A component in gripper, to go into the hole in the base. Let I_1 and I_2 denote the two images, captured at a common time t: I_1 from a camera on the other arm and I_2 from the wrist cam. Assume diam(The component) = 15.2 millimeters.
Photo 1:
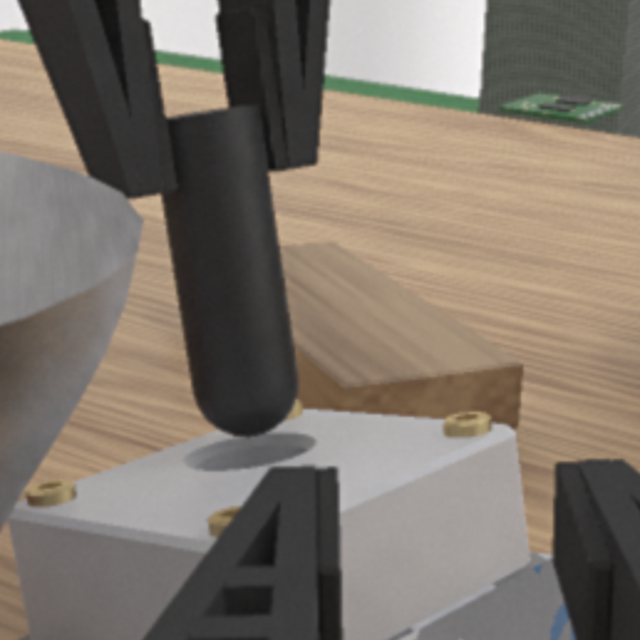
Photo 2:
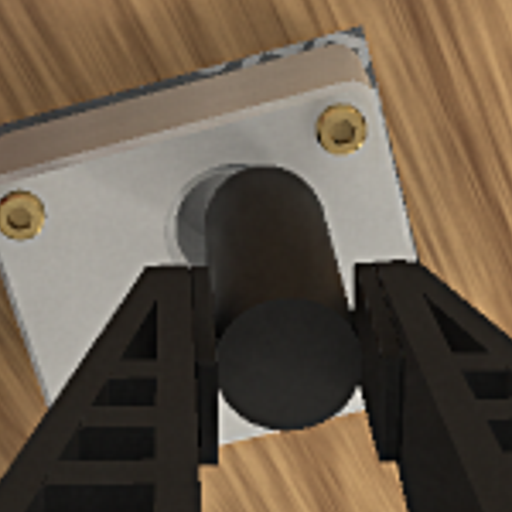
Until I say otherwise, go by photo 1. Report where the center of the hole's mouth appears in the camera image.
(249, 451)
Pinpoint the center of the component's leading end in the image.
(253, 434)
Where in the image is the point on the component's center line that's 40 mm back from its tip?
(210, 152)
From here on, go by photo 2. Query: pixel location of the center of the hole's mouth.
(236, 231)
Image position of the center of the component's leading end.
(260, 204)
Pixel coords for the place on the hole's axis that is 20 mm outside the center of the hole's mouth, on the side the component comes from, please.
(243, 295)
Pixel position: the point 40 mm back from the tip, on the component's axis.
(284, 341)
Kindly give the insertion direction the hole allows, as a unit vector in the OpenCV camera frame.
[0.01, -0.36, 0.93]
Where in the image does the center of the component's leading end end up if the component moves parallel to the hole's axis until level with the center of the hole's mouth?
(260, 201)
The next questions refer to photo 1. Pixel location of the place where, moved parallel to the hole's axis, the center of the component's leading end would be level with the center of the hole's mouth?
(254, 441)
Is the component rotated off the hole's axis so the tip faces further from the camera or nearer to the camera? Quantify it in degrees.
0.0 deg
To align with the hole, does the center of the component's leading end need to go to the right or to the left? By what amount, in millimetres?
Left, 1 mm
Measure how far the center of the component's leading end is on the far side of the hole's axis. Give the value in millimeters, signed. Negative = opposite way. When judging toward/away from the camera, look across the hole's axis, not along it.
+5
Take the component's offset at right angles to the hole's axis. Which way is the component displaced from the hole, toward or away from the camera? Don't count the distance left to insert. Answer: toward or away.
away
